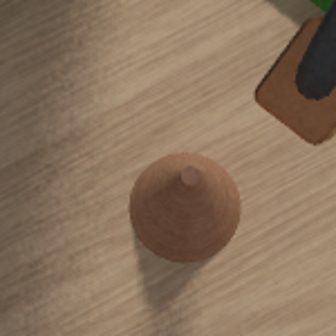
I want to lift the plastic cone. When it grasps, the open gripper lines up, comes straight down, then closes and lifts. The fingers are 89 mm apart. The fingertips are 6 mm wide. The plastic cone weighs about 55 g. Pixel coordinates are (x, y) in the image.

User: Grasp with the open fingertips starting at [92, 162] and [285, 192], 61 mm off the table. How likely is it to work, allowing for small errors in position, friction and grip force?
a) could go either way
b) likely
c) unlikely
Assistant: b
